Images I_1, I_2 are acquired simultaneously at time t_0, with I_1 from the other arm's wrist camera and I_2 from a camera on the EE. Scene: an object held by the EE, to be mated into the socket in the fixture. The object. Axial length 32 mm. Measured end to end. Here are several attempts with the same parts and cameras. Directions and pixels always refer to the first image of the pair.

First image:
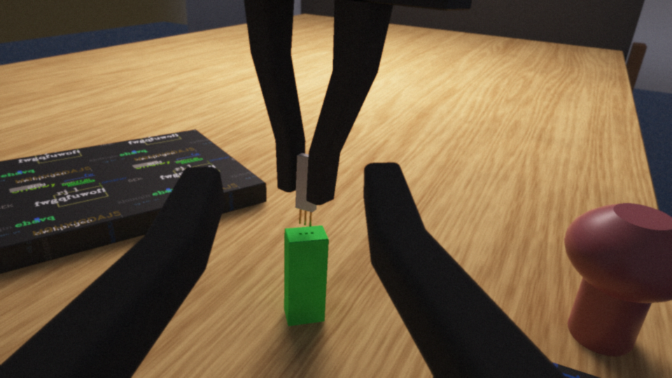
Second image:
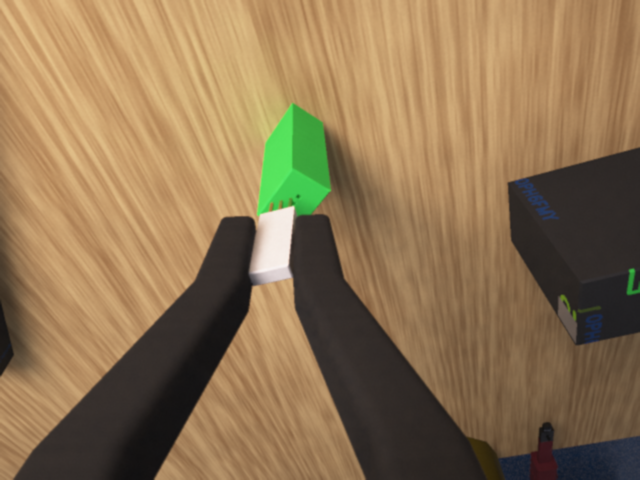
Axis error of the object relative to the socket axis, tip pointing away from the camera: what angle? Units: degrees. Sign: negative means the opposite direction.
-5
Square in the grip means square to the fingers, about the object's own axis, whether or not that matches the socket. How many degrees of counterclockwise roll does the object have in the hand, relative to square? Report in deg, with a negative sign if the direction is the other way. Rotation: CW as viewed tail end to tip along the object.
15
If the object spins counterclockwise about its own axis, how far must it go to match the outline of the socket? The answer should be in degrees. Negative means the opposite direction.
40
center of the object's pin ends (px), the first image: (305, 225)

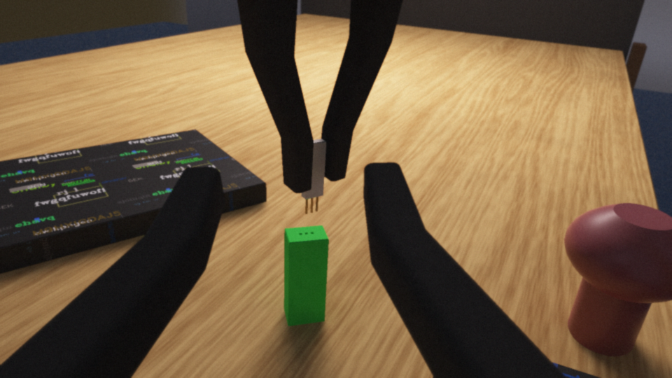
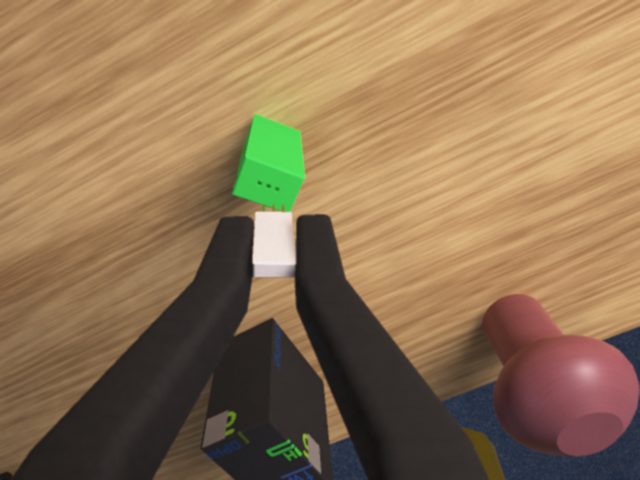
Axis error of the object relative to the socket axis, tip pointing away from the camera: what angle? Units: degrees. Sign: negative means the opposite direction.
-2
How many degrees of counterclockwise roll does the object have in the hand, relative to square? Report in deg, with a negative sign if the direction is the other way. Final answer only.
-4
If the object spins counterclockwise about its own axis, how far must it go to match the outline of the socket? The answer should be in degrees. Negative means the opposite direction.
-19
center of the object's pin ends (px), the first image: (311, 212)

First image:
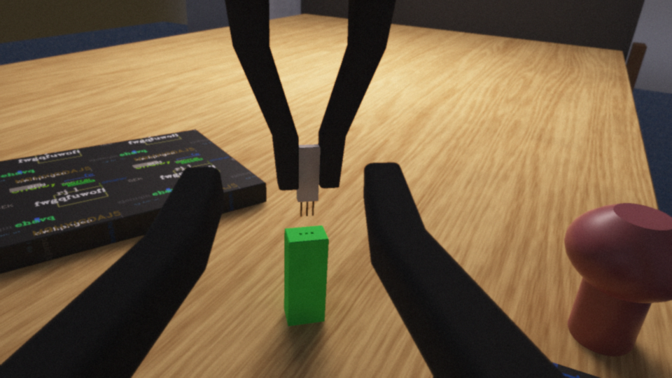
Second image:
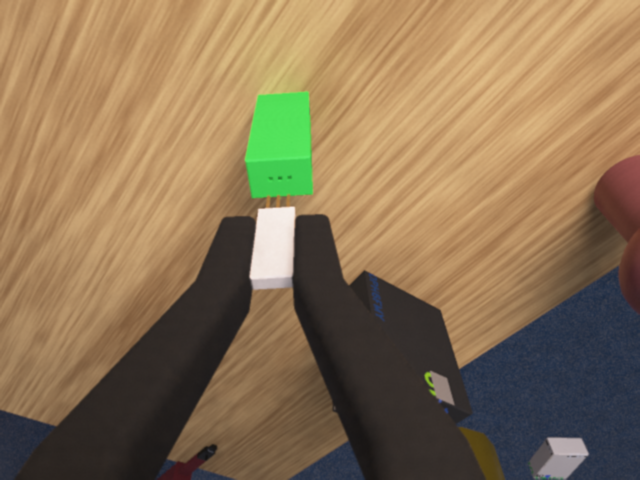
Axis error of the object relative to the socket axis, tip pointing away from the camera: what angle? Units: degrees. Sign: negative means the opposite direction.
0
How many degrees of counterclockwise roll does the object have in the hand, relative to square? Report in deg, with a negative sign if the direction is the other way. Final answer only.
2
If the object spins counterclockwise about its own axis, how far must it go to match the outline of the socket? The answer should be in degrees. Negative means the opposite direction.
0
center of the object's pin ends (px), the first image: (306, 215)
